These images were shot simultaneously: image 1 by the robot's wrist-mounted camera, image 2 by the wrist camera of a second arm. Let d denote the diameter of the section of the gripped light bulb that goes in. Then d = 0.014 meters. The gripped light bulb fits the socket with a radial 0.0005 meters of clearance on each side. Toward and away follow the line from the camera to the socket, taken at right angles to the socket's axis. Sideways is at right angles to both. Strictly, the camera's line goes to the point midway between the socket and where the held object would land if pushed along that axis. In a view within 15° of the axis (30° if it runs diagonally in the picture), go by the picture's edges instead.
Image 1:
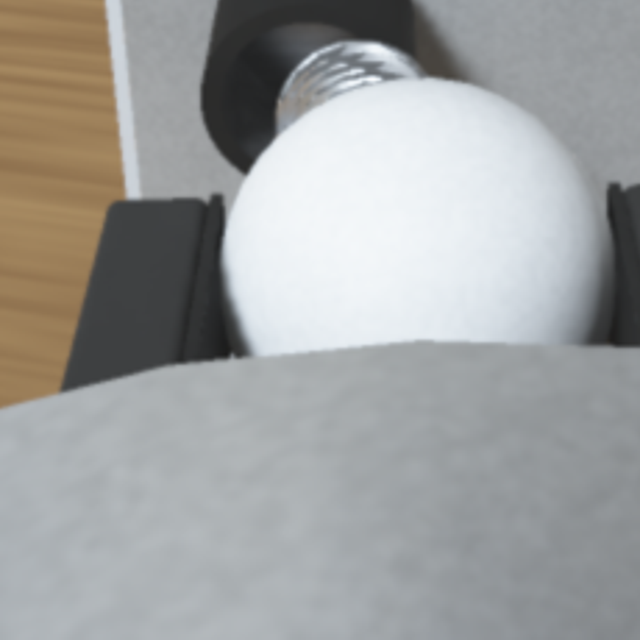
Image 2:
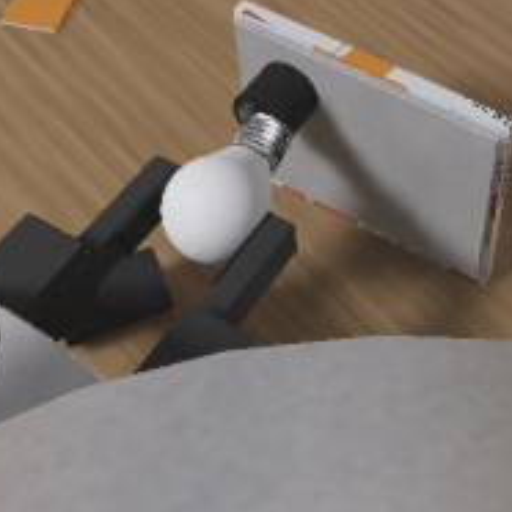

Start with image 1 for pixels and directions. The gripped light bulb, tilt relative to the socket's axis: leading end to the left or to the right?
left
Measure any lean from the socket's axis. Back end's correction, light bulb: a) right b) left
b
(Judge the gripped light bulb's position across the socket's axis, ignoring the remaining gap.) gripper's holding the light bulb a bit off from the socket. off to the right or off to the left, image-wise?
to the right
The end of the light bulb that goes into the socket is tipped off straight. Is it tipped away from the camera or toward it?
away
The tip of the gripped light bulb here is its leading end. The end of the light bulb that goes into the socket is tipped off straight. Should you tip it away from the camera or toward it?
toward
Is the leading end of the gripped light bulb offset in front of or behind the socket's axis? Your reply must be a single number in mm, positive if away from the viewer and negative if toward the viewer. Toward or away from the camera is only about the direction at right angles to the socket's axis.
0
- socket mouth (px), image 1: (308, 101)
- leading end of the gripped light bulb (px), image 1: (355, 112)
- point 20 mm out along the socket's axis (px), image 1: (298, 231)
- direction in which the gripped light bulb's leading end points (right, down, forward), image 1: [-0.20, -0.29, 0.94]
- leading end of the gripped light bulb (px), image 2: (269, 132)
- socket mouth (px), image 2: (260, 122)
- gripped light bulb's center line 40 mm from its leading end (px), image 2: (199, 235)
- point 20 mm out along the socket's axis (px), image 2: (216, 172)
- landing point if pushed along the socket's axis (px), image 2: (272, 129)
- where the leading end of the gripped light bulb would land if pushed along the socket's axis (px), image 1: (355, 104)
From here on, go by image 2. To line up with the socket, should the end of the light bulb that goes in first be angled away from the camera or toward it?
toward
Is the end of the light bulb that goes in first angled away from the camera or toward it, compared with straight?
away
